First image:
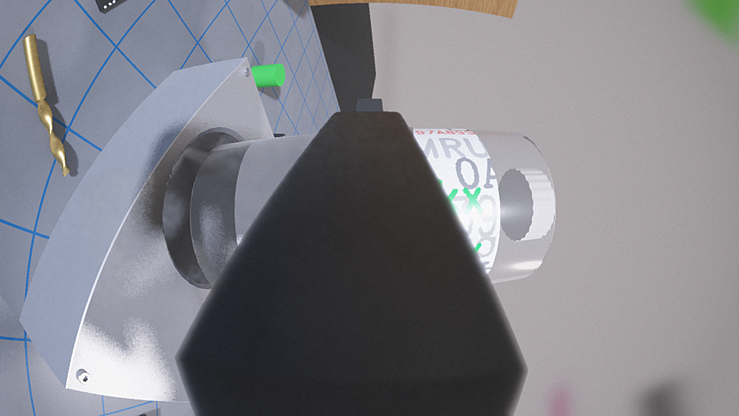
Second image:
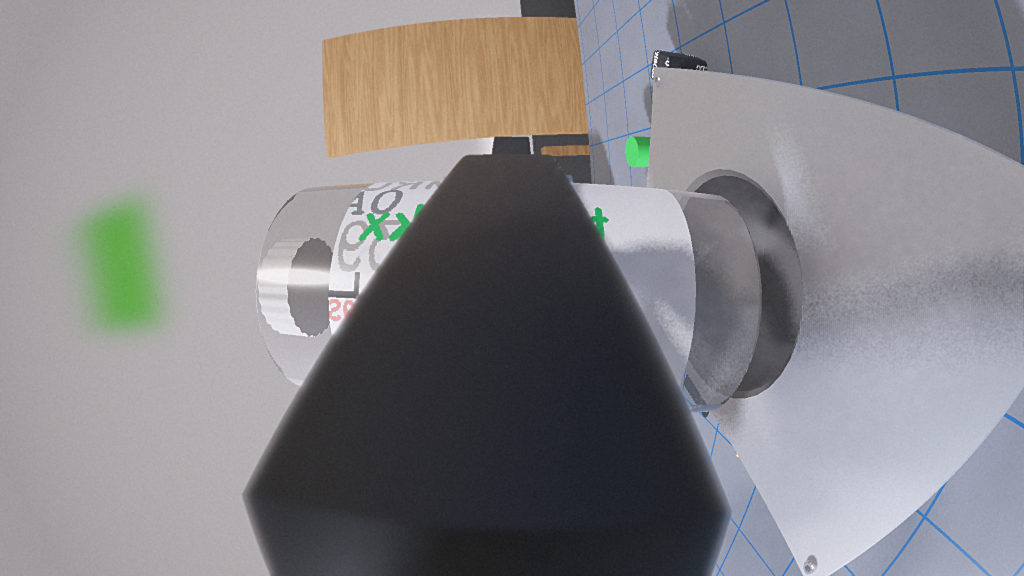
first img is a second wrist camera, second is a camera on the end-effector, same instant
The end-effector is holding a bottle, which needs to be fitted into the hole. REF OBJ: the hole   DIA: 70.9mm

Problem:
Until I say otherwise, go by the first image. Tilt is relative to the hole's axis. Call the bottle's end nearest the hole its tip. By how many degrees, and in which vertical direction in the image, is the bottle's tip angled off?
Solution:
10° down
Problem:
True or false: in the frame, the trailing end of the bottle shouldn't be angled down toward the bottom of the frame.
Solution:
False
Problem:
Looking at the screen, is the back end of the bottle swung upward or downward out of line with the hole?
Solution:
upward
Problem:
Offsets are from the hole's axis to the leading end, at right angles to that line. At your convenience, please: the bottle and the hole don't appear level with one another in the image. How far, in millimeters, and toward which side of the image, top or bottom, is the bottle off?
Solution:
Toward the bottom, 4.7 mm
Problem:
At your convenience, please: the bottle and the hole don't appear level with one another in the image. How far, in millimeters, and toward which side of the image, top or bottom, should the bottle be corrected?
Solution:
Toward the top, 4.7 mm
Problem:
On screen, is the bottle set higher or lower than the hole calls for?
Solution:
lower
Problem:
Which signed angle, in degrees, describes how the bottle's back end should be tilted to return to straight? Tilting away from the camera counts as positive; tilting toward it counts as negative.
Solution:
-8°
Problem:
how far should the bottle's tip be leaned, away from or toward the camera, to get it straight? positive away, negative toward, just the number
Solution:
+8°
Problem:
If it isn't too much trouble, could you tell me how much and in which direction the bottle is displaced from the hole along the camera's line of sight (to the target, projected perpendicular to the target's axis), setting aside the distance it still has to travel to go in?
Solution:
4.4 mm toward the camera
